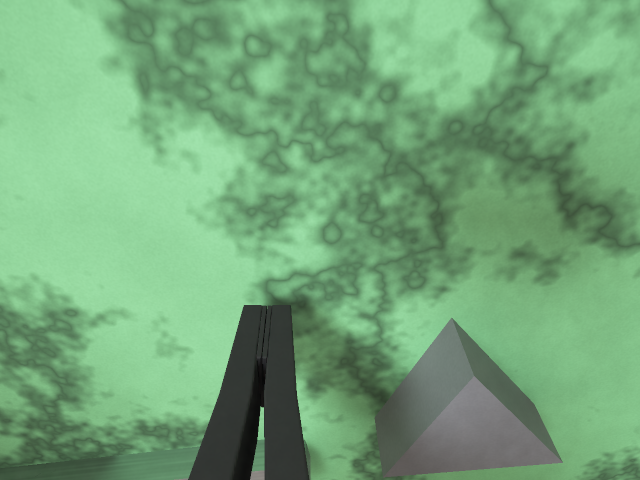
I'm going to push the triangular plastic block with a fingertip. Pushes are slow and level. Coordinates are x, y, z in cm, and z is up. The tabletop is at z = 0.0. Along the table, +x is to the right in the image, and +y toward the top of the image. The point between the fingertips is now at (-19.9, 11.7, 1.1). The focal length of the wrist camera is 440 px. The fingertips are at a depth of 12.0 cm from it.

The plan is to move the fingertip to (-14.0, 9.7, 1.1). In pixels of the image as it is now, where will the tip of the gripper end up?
(469, 373)

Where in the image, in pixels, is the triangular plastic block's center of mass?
(462, 411)

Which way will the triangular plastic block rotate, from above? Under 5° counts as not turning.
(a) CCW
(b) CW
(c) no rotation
b
